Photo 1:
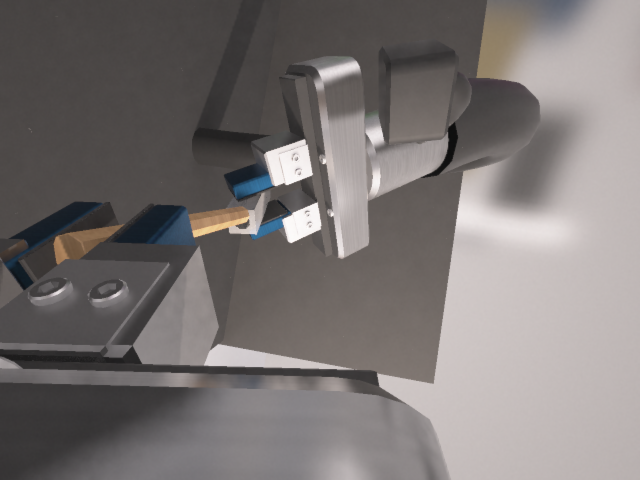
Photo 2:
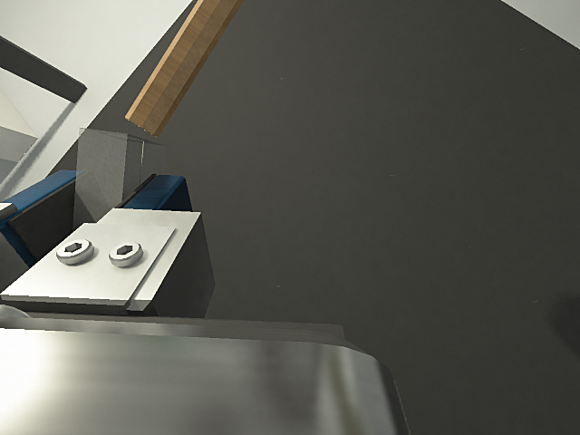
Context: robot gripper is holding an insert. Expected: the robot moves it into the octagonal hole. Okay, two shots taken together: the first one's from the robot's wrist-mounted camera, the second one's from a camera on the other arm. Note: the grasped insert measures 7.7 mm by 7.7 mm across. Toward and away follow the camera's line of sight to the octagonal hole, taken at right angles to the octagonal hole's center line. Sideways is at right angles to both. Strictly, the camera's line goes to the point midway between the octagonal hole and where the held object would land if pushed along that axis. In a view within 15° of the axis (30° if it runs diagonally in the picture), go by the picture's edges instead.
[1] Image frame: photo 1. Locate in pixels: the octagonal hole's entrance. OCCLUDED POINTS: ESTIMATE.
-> [241, 222]
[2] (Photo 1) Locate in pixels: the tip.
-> [241, 214]
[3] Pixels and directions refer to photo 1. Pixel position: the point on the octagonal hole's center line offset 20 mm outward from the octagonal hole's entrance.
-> [230, 244]
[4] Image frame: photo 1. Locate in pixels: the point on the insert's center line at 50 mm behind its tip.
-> [168, 231]
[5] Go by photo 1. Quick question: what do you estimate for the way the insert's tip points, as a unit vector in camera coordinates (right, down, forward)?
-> [0.16, -0.19, 0.97]
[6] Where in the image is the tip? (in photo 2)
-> [141, 128]
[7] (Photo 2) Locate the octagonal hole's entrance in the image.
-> [126, 137]
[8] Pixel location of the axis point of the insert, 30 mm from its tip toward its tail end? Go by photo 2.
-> [202, 30]
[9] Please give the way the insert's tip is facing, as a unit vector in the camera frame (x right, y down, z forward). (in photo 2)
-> [-0.52, 0.85, -0.01]
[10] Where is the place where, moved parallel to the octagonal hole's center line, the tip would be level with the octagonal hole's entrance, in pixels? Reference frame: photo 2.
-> [140, 138]
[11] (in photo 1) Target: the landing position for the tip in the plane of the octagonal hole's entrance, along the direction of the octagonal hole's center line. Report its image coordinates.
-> [242, 212]
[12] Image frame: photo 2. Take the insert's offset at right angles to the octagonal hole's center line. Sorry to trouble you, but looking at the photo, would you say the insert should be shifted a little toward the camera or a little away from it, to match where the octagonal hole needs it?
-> away
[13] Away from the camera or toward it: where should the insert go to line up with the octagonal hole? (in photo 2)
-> Away from it
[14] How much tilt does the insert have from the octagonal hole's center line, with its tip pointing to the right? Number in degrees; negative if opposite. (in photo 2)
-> -22
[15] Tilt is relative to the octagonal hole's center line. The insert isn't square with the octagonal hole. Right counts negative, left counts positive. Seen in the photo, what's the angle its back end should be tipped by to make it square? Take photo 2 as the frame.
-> 22°
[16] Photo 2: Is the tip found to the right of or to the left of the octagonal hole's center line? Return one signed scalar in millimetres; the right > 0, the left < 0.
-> 3.1
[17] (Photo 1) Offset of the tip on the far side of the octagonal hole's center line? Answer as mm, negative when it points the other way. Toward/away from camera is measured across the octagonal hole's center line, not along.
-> -5.4
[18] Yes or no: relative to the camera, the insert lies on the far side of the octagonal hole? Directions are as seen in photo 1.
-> No
